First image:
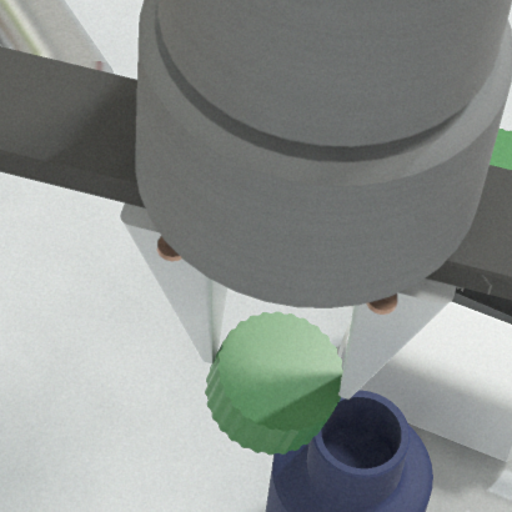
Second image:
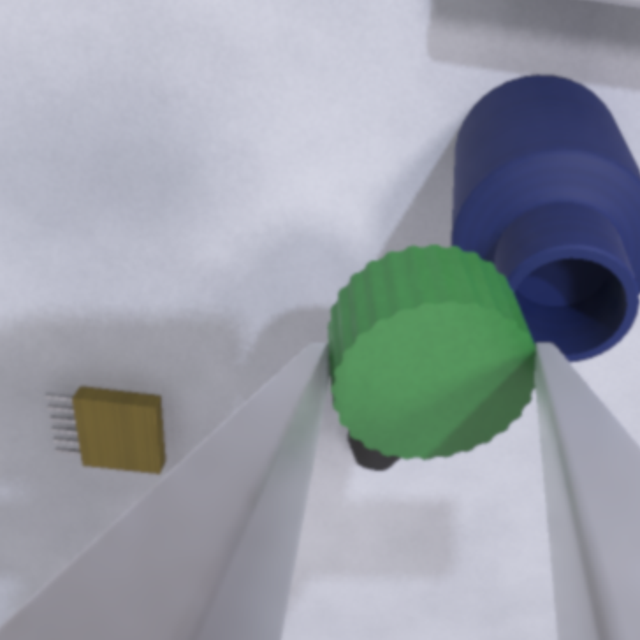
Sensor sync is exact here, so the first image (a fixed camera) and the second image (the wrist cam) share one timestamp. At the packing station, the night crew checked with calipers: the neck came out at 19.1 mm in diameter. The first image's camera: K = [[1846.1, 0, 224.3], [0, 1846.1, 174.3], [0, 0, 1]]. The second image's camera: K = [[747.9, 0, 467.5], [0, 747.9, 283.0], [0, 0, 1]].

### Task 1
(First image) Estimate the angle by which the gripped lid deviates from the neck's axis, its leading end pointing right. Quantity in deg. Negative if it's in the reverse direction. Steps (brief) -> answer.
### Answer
Leading end at (267, 395)
10 mm back along its center line: (279, 374)
If it were straight, that would be at (270, 369)
The difference has a component of 9.5 px right
At about 5.29 px/mm, that's 9.5 / 5.29 = 1.8 mm
Its tail end leans asin(1.8 / 10) = 10° that way, so its leading end points left
Final answer: -10

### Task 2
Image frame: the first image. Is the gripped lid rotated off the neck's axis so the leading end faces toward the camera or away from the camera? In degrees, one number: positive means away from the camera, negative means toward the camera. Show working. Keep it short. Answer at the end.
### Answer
If it were straight, the gripped lid would be seen about 30° from end-on
It's seen about 27° from end-on
Its tail end leans 30 - 27 = 3° toward the camera, so its leading end points away from the camera
Final answer: 3

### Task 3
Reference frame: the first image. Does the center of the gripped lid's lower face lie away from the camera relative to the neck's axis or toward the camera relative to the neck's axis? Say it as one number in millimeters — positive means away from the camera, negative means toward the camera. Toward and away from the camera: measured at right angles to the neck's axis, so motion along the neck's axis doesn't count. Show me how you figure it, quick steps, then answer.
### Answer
The first image: leading end at (267, 395), neck at (361, 432)
The second image: leading end at (423, 325), neck at (568, 308)
Let g be the gap along the axis, d the offset away from the first image's camera, and s the offset to the right in the first image
s ≈ -19.2 mm
In the first image it looks 2.8 mm out along the axis: 0.49 g + 0.87 d + 0.05 s = 2.8
In the second image it looks -1.6 mm out along the axis: 0.56 g - 0.82 d + 0.13 s = -1.6
Solving: g = 4.3 mm, d = 1.9 mm
Final answer: 1.9

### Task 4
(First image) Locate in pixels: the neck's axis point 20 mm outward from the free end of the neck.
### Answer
(372, 380)

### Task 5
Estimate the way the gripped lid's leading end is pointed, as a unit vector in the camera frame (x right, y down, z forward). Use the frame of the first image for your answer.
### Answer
[-0.21, 0.49, 0.85]

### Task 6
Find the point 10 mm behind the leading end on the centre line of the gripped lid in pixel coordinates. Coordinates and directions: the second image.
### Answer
(435, 376)

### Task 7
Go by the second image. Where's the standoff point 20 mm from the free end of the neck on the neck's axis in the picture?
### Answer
(589, 407)

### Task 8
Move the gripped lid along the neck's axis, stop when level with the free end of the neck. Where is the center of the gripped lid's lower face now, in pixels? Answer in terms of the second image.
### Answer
(425, 306)

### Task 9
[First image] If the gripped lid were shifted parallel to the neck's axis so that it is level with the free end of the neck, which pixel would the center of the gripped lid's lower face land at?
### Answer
(265, 406)
